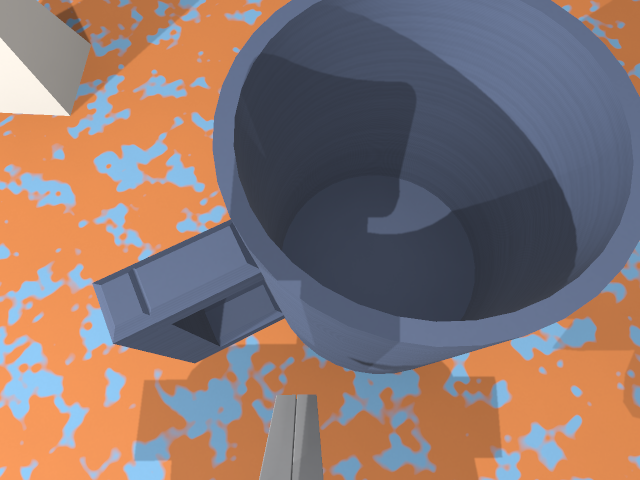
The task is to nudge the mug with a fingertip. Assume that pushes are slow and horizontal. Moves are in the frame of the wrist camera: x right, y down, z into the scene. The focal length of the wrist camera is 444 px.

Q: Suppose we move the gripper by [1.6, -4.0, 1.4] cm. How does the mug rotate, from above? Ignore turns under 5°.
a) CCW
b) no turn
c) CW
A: b
